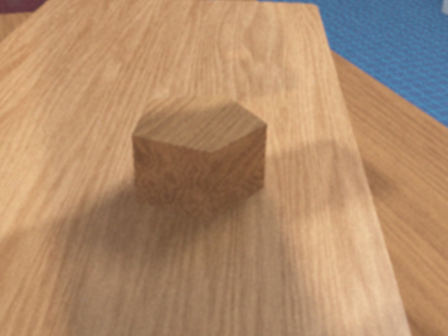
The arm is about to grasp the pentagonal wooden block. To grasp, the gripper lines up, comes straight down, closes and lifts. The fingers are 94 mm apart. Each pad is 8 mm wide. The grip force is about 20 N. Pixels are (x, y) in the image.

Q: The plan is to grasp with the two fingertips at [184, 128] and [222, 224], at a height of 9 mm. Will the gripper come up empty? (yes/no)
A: no
